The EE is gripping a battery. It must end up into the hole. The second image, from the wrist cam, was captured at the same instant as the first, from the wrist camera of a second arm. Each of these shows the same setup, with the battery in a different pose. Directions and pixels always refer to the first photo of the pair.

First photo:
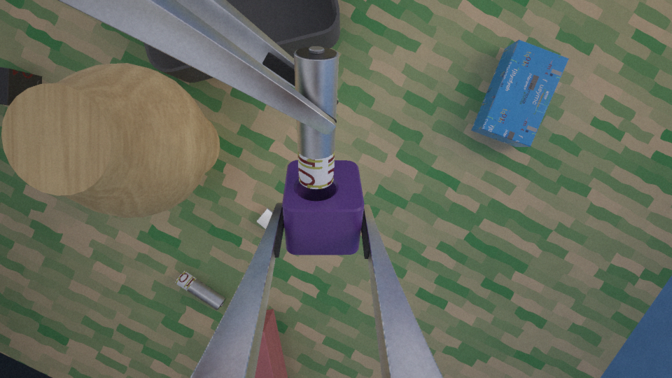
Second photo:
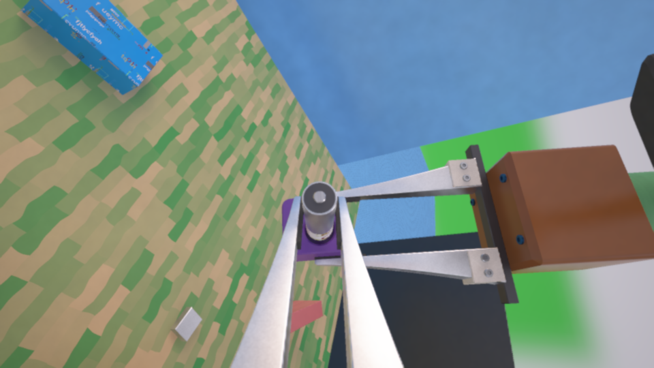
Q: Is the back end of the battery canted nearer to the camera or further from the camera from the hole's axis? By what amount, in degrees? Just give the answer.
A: 0.0°
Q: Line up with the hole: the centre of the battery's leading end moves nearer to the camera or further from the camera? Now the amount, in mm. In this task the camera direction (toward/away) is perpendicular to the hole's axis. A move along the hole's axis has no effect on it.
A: 0.0 mm
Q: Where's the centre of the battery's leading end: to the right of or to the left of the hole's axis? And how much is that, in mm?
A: 0.0 mm
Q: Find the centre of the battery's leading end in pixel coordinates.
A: (316, 179)

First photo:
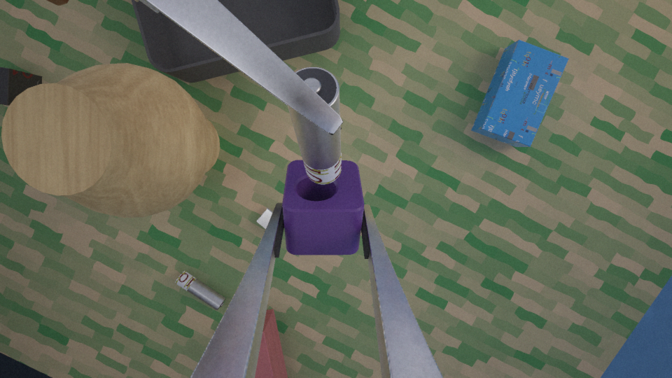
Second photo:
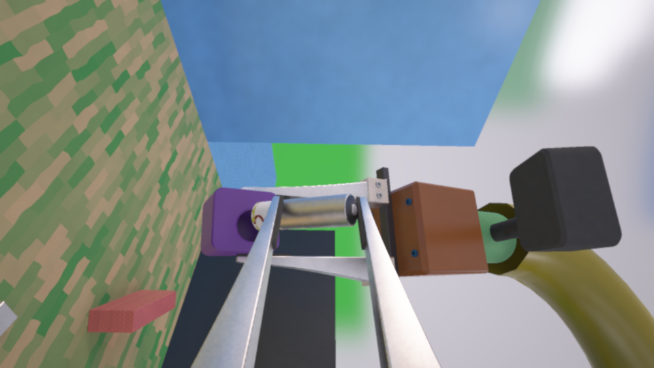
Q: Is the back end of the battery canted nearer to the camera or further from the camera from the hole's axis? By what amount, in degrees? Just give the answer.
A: Nearer, 30.9°
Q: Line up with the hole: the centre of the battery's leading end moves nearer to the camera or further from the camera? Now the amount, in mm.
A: Further, 0.3 mm
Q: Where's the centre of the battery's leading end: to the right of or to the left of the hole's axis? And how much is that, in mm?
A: Right, 3.0 mm
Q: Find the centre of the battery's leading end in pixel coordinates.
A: (323, 168)

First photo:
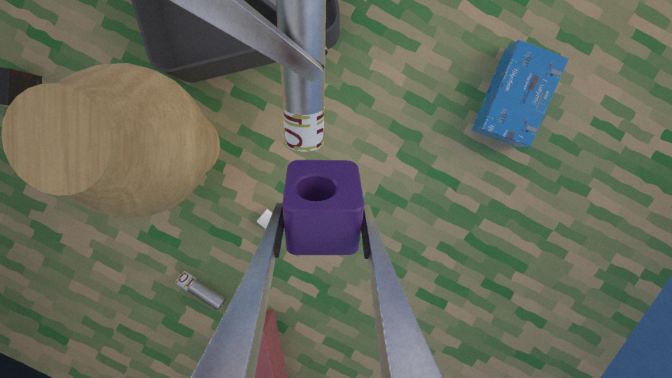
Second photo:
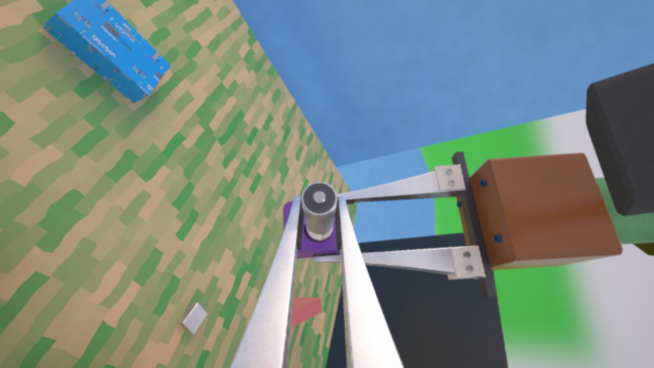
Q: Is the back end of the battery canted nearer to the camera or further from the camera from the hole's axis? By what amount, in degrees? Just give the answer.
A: Further, 0.2°
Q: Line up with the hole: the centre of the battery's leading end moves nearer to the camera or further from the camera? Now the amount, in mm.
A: Further, 1.0 mm
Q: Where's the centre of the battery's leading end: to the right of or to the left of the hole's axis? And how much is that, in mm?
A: Left, 4.4 mm
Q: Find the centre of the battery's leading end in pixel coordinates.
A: (304, 142)

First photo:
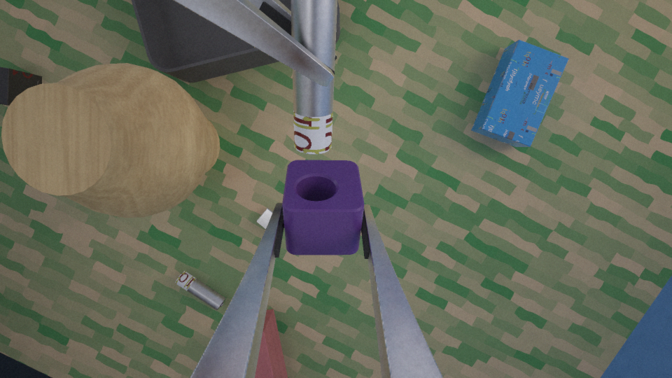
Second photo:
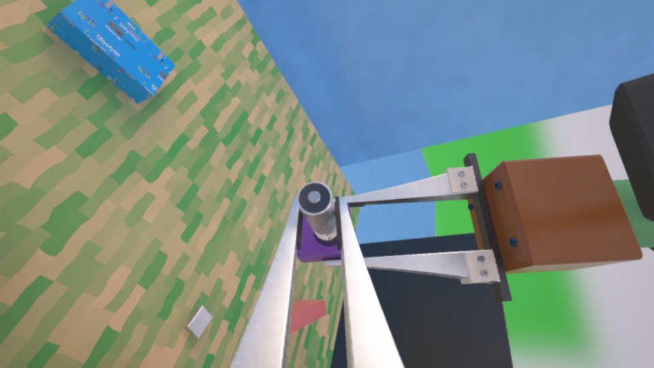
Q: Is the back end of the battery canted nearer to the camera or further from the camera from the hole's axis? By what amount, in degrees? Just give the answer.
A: Further, 6.9°
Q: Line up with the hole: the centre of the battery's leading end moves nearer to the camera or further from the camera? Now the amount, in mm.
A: Nearer, 1.1 mm
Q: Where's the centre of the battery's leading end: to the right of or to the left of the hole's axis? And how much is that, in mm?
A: Left, 1.3 mm
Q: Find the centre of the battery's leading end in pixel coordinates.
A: (312, 147)
